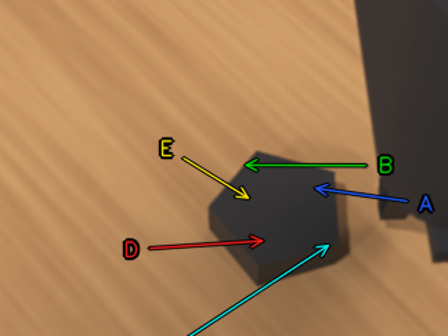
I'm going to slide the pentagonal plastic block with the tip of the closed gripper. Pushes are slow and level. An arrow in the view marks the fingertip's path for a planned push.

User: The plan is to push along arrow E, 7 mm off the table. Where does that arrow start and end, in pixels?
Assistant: From (183, 158) to (247, 197)

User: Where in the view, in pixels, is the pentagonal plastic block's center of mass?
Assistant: (278, 217)

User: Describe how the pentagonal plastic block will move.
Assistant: It slides along with almost no turn.
